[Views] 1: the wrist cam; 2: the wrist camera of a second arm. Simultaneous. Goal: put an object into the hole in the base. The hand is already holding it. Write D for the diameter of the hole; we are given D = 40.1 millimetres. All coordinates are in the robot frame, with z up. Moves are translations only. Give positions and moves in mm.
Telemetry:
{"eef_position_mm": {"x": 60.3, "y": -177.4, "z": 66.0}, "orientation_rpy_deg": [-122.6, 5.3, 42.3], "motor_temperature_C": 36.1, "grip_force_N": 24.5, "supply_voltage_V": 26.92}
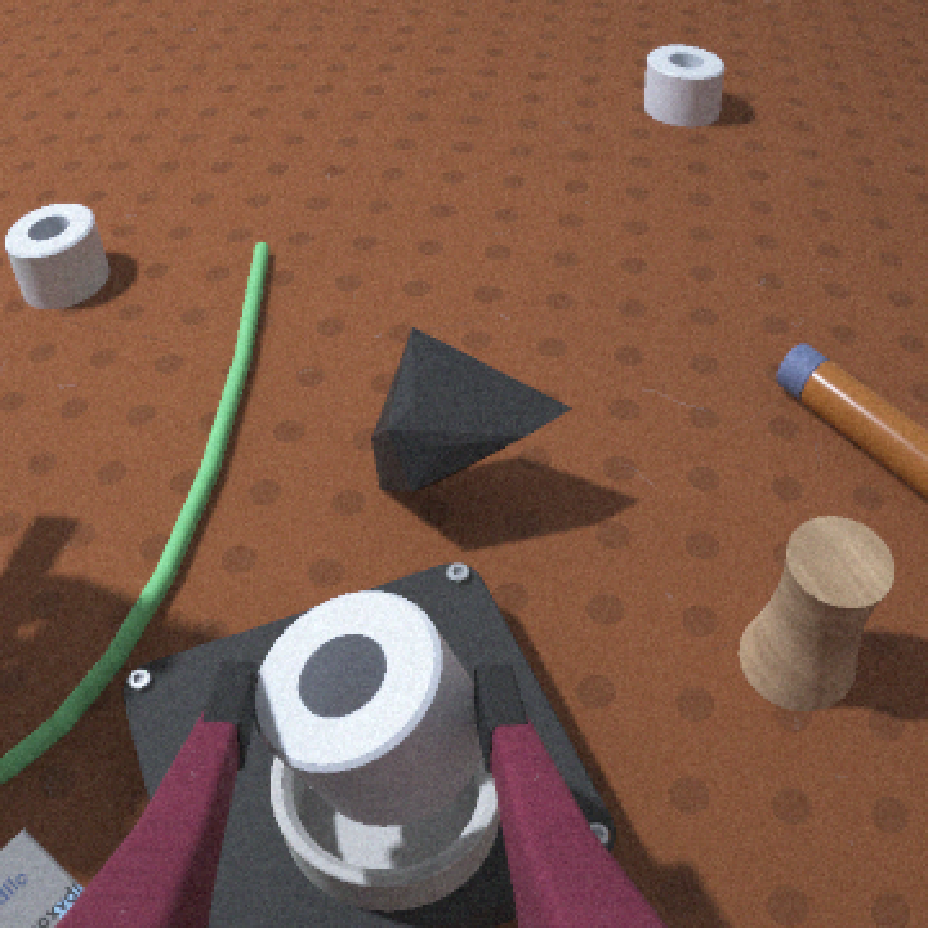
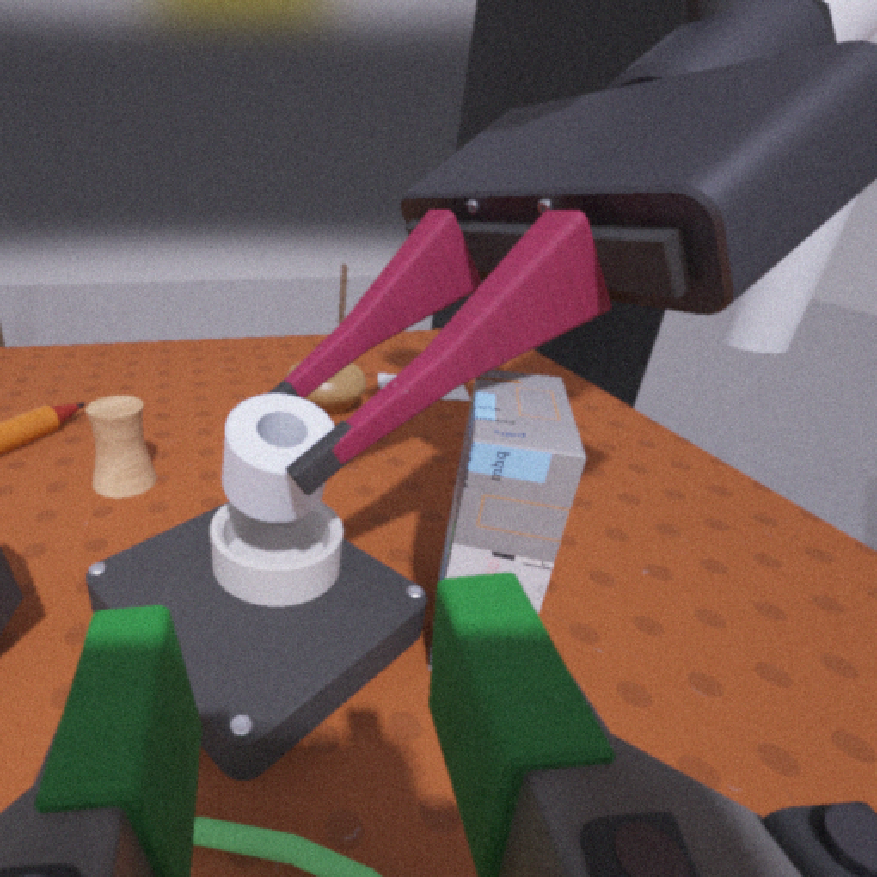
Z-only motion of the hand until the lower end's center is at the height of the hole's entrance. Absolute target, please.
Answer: {"x": 60.3, "y": -177.4, "z": 48.7}
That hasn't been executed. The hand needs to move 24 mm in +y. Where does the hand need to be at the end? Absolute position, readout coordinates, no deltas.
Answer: {"x": 60.3, "y": -153.4, "z": 66.0}
